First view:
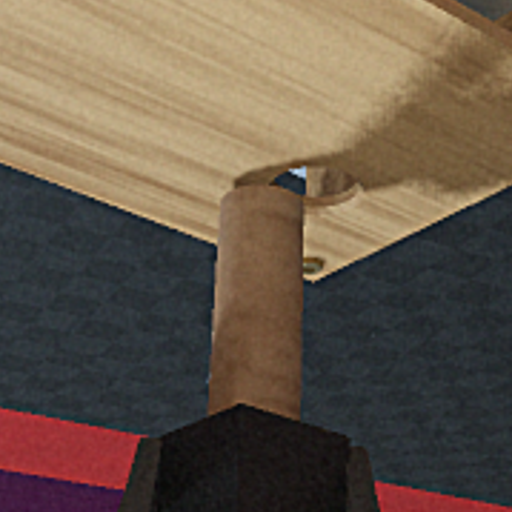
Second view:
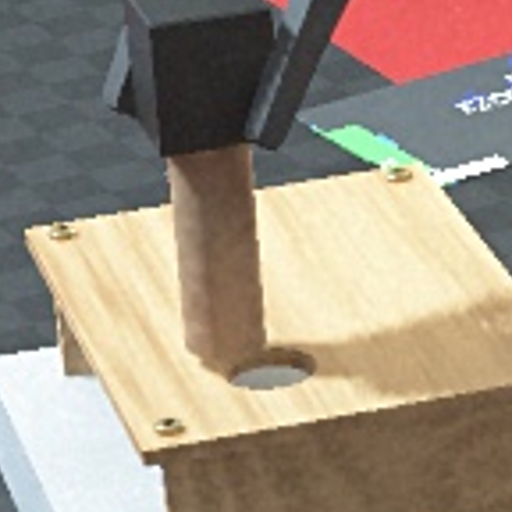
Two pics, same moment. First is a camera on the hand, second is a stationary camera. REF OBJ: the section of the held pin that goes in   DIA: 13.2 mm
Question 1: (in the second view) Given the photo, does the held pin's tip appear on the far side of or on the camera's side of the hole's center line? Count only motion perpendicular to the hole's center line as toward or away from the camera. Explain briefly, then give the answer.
The second view: tip at (225, 342), hole at (268, 368)
The first view: tip at (262, 205), hole at (316, 191)
Let g be the gap along the axis, d the offset away from the second view's camera, and s the offset to the right in the second view
s ≈ -6.6 mm
In the second view it looks 4.7 mm out along the axis: 0.91 g + 0.42 d = 4.7
In the first view it looks 2.3 mm out along the axis: 0.87 g - 0.38 d - 0.3 s = 2.3
Solving: g = 2.7 mm, d = 5.3 mm
So: far side
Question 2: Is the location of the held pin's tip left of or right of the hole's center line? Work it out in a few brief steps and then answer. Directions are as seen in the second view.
Tip at (225, 342), hole at (268, 368)
Gap along the axis ≈ 2.7 mm
Pushed straight in, it lands at (226, 358)
Its miss has a component of 40.9 px left
Scale that way ≈ 6.24 px/mm
Offset = 40.9 / 6.24 = 6.6 mm
So: left
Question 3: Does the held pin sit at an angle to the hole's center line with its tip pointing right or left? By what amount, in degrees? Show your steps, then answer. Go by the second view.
Tip at (225, 342)
50 mm back along its center line: (200, 46)
If it were straight, that would be at (199, 47)
The difference has a component of 0.4 px right
At about 6.46 px/mm, that's 0.4 / 6.46 = 0.1 mm
Its back end leans asin(0.1 / 50) = 0° that way
So: 0 deg
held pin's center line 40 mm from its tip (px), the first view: (252, 460)
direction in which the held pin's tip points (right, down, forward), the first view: [0.04, -0.82, 0.57]
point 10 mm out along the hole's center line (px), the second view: (264, 311)
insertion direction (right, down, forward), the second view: [0.08, 0.88, 0.46]
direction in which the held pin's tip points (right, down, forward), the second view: [0.08, 0.89, 0.46]
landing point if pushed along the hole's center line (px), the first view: (262, 190)
